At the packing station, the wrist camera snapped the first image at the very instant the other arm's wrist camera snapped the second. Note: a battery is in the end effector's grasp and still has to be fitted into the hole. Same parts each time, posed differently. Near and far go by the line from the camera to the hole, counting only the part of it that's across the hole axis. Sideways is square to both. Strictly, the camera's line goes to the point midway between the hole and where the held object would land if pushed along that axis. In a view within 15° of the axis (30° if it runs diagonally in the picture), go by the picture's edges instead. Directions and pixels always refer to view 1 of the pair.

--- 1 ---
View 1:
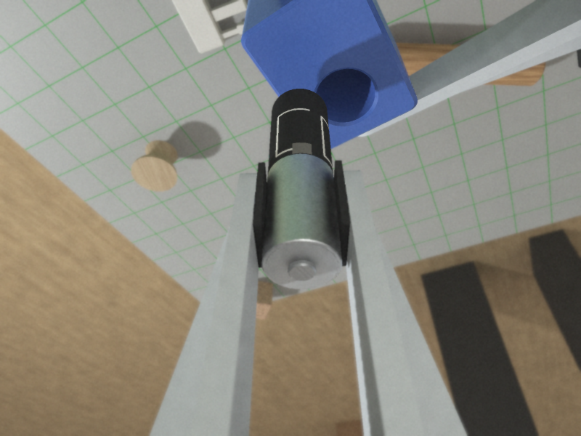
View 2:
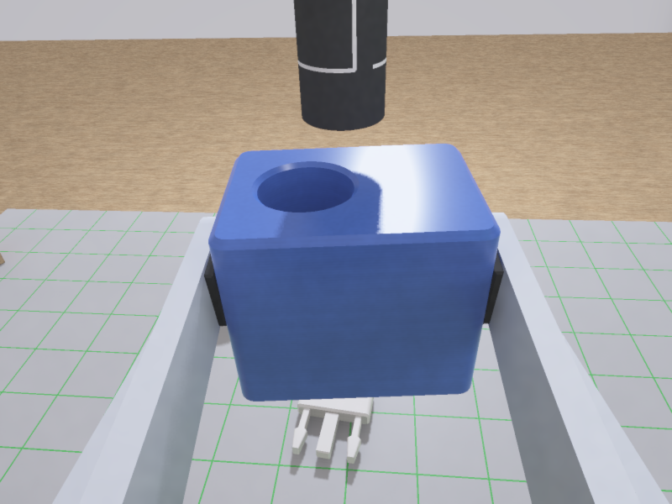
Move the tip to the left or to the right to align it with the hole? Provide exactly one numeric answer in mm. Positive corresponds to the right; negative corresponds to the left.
12.4
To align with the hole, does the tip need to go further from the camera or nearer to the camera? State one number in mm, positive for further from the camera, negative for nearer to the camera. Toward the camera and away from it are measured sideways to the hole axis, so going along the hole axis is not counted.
1.8
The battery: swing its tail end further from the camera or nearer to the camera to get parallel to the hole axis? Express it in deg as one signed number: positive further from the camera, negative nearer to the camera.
0.2

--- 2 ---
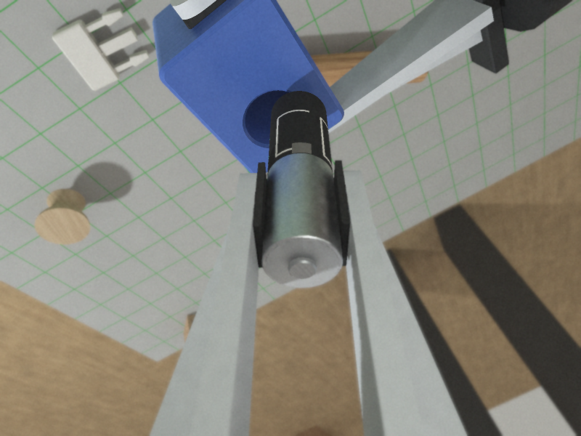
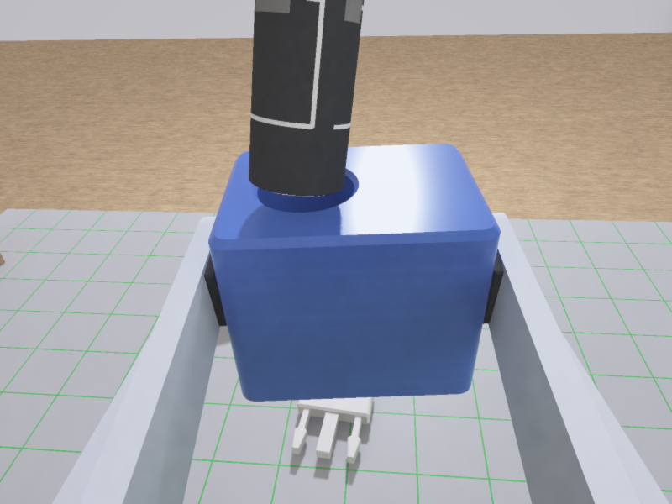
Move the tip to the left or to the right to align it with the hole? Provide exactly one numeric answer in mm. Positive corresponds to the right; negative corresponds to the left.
-6.0

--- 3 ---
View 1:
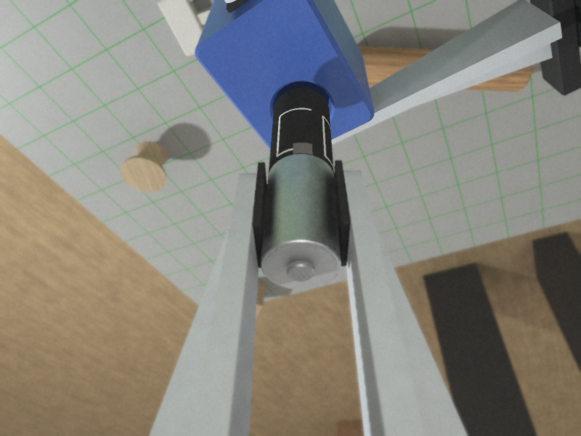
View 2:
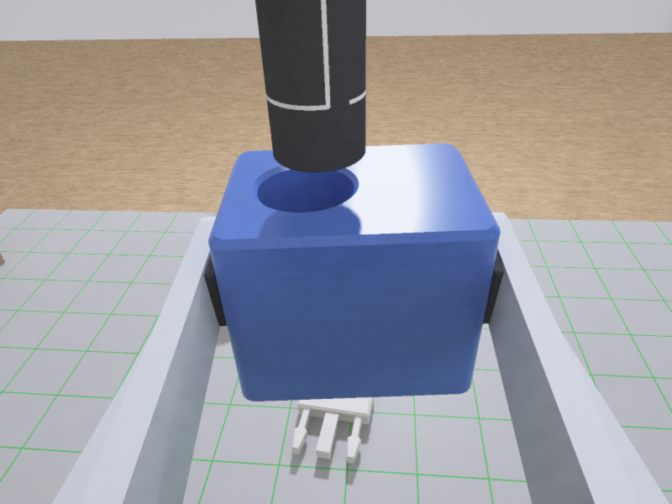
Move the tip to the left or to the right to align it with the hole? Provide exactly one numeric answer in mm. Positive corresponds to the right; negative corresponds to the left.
0.2
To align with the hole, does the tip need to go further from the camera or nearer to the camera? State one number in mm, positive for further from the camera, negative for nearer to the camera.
3.0
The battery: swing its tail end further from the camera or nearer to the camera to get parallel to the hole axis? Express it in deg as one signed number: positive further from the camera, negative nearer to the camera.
0.0

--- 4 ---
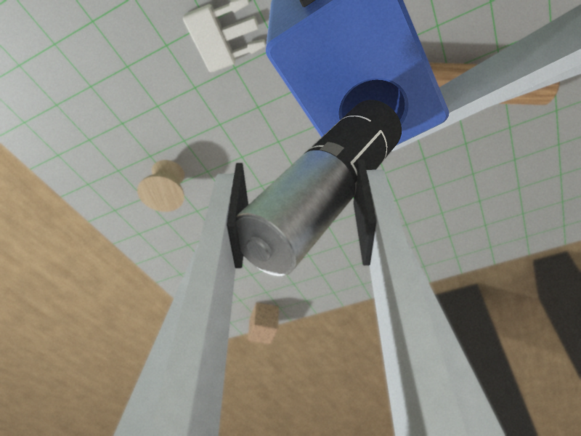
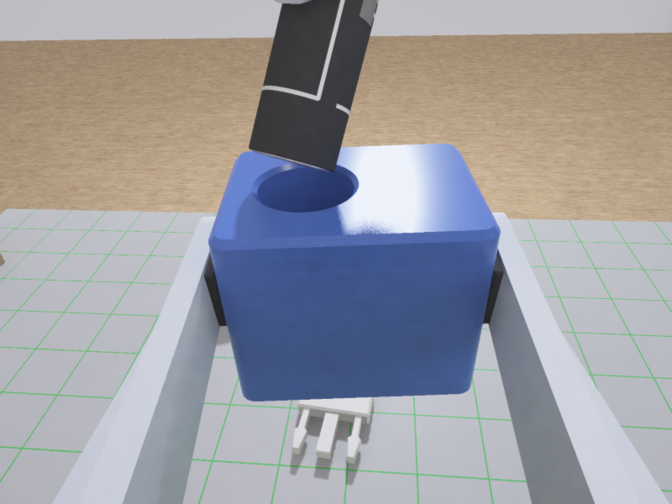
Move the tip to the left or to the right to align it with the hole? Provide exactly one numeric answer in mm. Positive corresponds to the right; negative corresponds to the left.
0.6
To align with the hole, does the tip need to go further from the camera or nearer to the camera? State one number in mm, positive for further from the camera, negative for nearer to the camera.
-2.2
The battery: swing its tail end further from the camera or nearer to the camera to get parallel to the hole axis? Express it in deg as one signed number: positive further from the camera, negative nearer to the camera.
13.1
